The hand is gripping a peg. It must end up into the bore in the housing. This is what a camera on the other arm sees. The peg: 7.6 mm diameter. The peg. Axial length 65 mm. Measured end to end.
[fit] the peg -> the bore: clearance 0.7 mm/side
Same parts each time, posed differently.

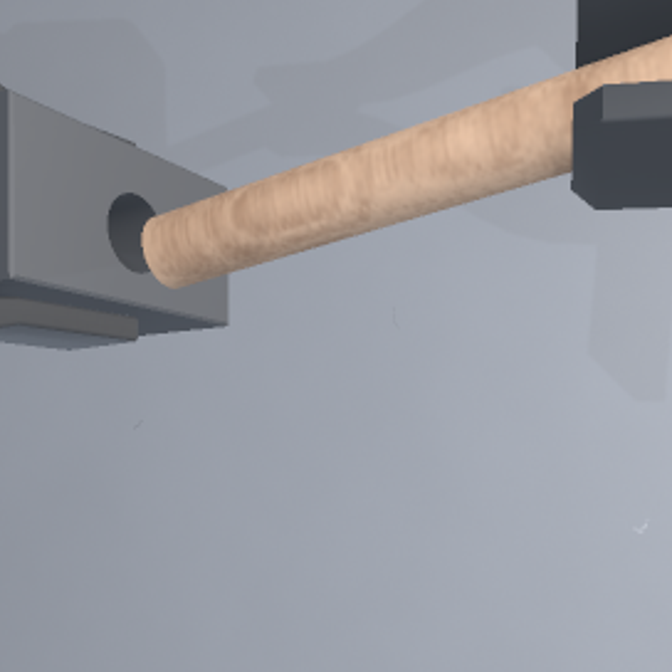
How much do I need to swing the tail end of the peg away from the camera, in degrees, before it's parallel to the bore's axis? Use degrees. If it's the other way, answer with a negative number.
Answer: -4
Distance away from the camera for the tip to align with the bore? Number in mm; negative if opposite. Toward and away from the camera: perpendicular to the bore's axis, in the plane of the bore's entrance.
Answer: 4.6
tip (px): (166, 252)
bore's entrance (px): (136, 233)
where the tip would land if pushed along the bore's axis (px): (113, 261)

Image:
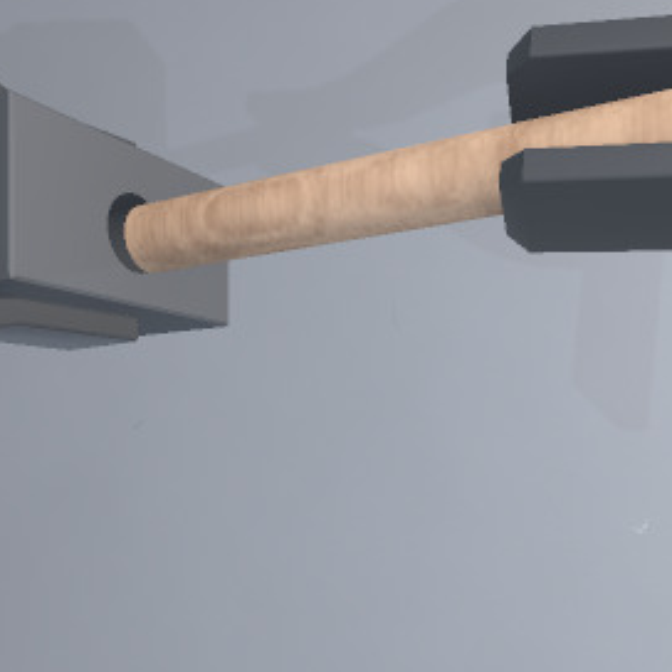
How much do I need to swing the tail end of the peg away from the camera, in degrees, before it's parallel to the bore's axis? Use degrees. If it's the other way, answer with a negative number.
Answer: -1
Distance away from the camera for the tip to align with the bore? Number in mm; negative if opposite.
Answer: -1.5
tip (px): (148, 239)
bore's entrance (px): (136, 233)
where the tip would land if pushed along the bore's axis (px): (146, 239)

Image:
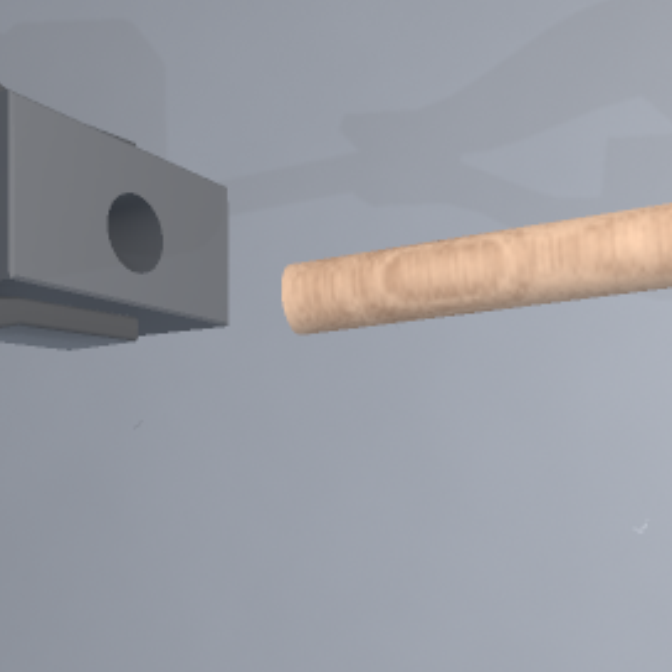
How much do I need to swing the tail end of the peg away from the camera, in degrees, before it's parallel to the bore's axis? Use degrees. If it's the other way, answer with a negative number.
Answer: -9
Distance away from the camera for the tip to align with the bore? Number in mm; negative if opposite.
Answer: -2.5
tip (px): (296, 299)
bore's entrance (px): (136, 233)
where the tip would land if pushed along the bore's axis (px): (166, 315)
